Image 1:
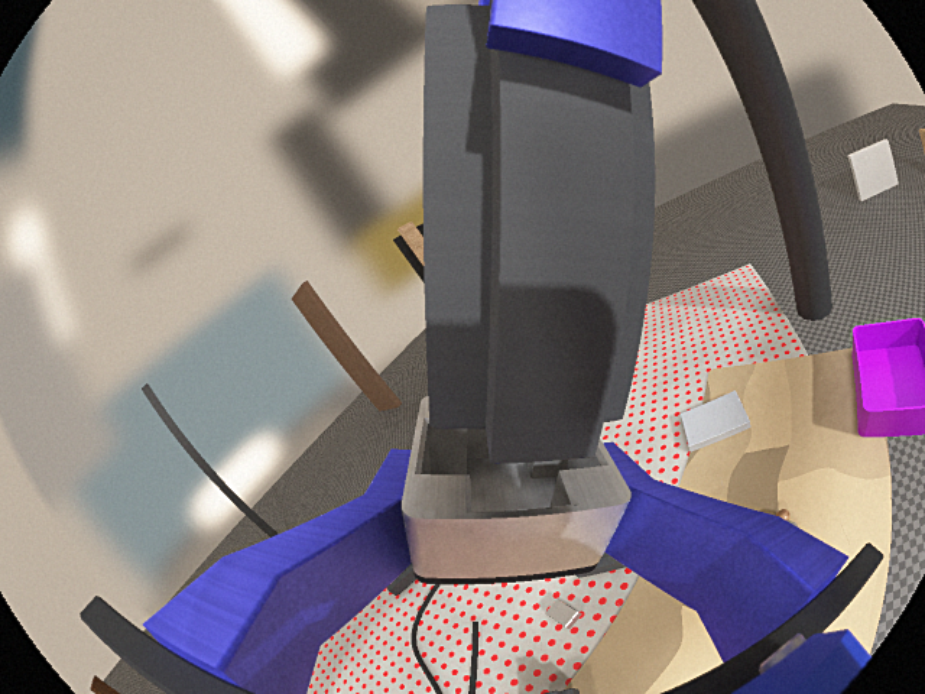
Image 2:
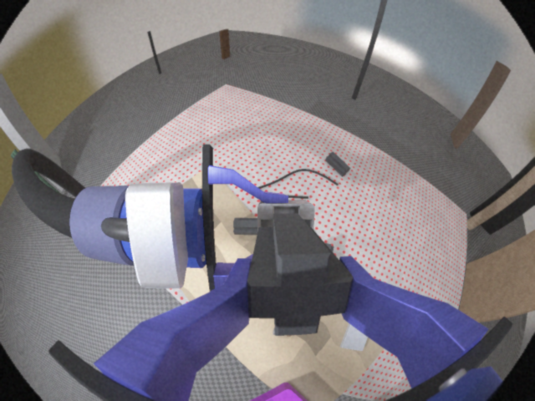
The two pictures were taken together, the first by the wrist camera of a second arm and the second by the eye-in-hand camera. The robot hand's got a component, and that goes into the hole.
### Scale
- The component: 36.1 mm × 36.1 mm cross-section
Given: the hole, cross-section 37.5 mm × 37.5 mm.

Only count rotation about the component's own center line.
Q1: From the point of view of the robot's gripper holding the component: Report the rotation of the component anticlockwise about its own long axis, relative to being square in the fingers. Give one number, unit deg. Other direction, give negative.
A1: 0.0
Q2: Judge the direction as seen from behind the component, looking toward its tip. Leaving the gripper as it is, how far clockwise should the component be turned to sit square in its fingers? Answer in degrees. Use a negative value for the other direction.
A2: 0.0
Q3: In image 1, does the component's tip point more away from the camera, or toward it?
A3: away
